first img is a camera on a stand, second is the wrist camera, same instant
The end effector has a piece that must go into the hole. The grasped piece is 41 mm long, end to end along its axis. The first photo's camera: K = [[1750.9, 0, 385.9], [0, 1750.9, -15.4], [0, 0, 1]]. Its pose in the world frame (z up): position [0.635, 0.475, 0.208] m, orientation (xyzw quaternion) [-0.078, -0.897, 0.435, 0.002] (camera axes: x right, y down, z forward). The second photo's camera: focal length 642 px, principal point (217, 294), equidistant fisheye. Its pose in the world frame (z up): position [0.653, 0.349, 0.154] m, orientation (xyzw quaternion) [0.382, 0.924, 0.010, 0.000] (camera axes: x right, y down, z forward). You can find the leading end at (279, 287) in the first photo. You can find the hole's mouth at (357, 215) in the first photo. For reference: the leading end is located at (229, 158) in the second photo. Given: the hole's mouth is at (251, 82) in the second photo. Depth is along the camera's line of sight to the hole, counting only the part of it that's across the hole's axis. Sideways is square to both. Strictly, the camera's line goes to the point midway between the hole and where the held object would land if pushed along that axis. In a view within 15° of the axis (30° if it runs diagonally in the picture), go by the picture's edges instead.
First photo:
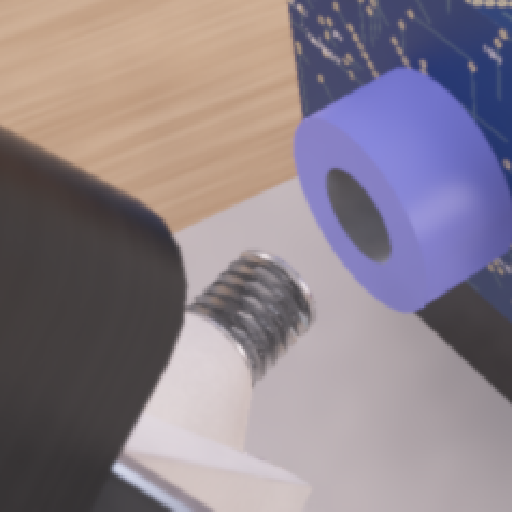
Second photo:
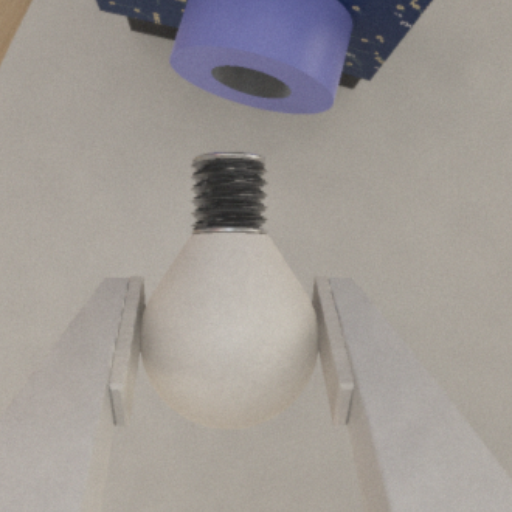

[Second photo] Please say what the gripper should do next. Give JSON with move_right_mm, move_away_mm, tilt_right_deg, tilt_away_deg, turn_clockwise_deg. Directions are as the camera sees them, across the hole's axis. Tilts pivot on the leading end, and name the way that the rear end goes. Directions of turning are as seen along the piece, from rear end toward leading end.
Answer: {"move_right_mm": 0.0, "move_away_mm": -3.8, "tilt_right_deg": -15, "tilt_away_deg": 1, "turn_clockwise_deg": 0}
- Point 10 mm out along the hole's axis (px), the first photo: (288, 258)
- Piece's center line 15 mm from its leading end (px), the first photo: (192, 373)
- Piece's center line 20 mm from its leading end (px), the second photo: (229, 288)
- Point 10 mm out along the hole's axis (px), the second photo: (233, 143)
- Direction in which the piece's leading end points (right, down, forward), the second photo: [0.00, -1.00, -0.01]
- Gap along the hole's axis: 12 mm
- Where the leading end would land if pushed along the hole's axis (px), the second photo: (248, 89)
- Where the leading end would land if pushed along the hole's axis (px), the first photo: (359, 238)
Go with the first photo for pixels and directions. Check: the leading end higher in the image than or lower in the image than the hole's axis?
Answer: Lower
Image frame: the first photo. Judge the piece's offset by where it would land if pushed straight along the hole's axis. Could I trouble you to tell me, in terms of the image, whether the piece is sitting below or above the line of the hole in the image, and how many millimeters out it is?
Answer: Below, 2 mm
